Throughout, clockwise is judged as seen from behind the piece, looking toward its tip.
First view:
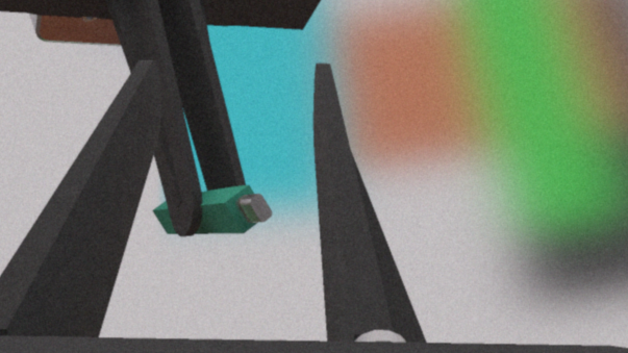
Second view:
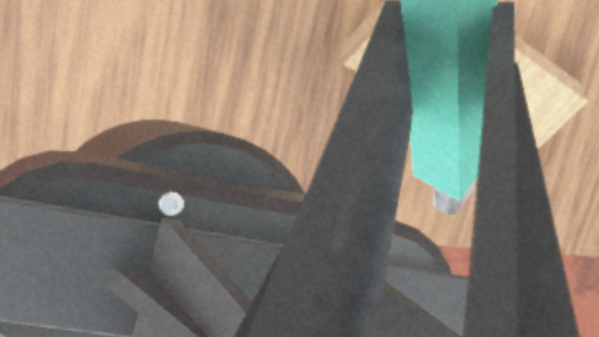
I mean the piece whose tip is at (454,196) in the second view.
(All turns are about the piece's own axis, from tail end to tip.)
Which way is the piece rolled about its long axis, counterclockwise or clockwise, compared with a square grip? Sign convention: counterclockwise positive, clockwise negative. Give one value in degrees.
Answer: -31
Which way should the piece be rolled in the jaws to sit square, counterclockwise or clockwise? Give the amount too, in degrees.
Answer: 31 degrees counterclockwise
